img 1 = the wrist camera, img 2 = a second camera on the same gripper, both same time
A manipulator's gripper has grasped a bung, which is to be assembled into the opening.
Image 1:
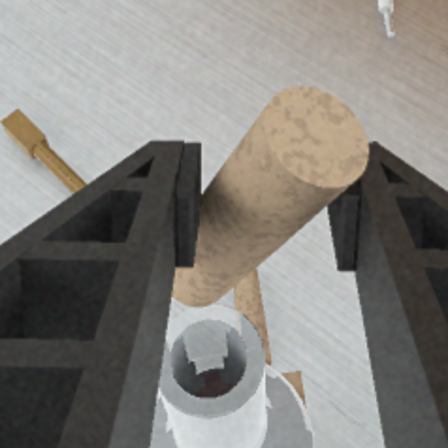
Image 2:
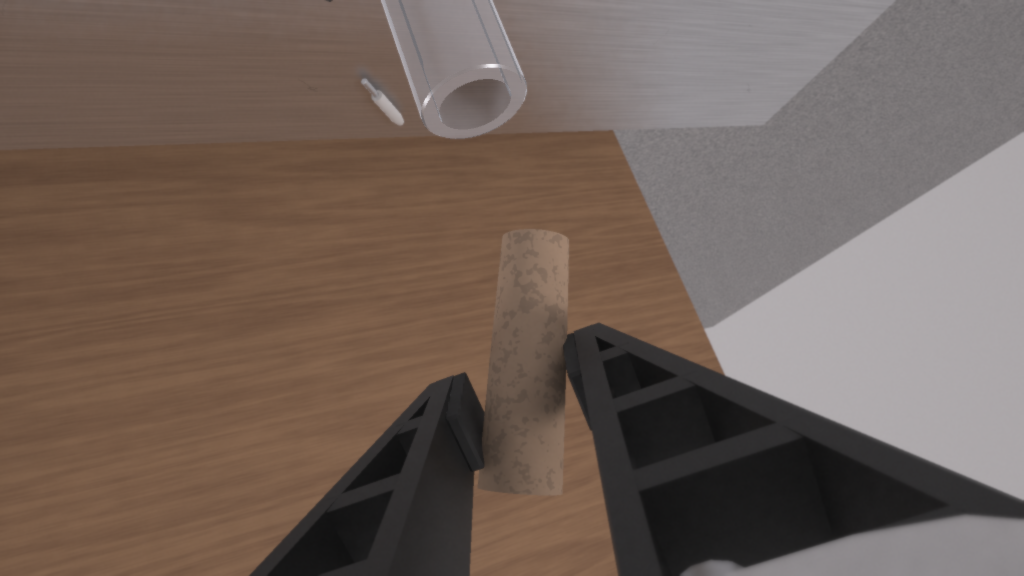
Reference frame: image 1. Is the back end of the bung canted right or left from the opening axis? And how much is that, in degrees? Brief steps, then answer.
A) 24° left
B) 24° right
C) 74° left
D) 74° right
Tip at (194, 270)
30 mm back along its center line: (276, 179)
If it were straight, that would be at (178, 177)
The difference has a component of 97.2 px right
At about 8.12 px/mm, that's 97.2 / 8.12 = 12.0 mm
Its back end leans asin(12.0 / 30) = 24° that way, so its tip points left
=> B
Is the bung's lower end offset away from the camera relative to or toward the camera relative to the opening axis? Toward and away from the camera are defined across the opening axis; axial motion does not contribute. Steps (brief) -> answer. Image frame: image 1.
Image 1: tip at (194, 270), opening at (208, 357)
Image 2: tip at (535, 239), opening at (475, 105)
Let g be the gap along the axis, d the offset away from image 1's camera, and s the offset to the right in image 1
s ≈ 0.1 mm
In image 1 it looks 12.7 mm out along the axis: 0.28 g + 0.96 d = 12.7
In image 2 it looks 24.2 mm out along the axis: 0.82 g + 0.55 d + 0.17 s = 24.2
Solving: g = 25.6 mm, d = 5.8 mm
=> away
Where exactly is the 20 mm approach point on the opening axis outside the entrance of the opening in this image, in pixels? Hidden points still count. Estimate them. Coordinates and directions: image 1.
(202, 319)
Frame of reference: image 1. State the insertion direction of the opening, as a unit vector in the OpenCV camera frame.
[0.01, 0.58, 0.81]
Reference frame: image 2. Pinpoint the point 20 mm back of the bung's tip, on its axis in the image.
(528, 355)
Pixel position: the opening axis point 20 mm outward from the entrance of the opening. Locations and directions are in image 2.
(511, 201)
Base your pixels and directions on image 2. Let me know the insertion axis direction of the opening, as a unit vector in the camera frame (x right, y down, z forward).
[-0.32, -0.89, 0.33]
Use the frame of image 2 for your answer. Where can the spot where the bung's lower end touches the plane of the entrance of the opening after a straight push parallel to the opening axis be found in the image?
(489, 119)
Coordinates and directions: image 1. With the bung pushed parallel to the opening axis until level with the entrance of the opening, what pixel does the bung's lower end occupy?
(203, 325)
